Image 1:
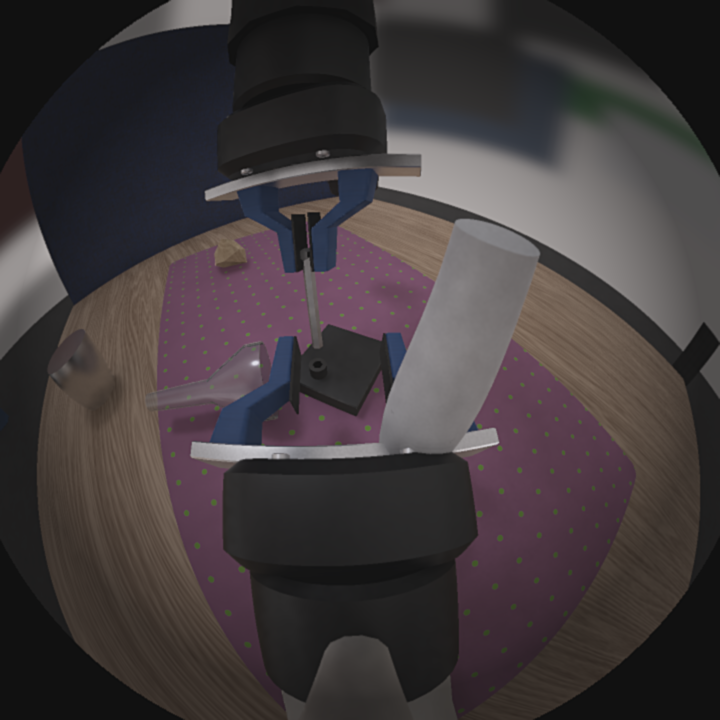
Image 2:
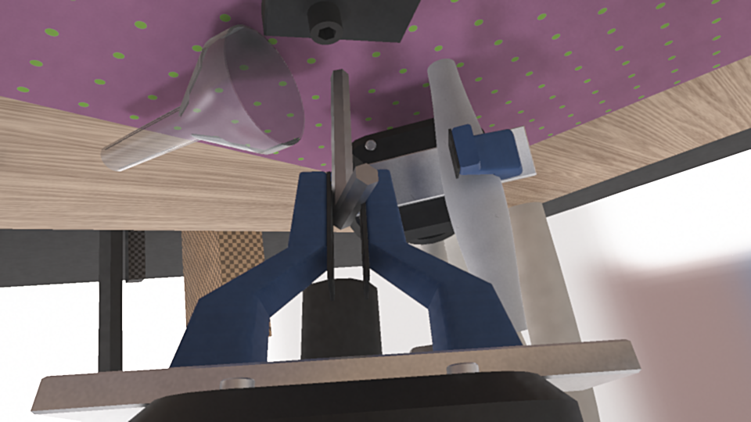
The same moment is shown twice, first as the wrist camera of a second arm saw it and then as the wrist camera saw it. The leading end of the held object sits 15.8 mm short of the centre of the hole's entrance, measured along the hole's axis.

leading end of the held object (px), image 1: (317, 346)
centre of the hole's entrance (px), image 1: (317, 364)
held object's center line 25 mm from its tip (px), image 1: (312, 304)
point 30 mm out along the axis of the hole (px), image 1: (312, 326)
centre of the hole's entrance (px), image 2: (327, 33)
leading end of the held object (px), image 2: (339, 75)
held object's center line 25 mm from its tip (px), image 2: (341, 135)
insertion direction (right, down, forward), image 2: [-0.17, -0.94, 0.28]
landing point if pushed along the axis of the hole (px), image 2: (332, 33)
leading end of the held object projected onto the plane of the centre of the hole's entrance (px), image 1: (320, 365)

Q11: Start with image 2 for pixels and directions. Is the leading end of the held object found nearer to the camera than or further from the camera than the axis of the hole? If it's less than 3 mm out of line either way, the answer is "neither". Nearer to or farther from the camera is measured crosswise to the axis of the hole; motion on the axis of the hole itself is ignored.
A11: neither

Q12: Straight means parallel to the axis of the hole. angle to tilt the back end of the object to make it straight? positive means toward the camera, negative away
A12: -15°

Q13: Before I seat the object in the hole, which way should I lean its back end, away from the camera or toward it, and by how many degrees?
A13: Away from the camera, by 15 degrees.

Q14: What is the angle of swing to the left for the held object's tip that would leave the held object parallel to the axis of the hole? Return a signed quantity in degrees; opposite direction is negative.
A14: 6

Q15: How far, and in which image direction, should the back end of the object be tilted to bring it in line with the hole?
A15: 6° to the right
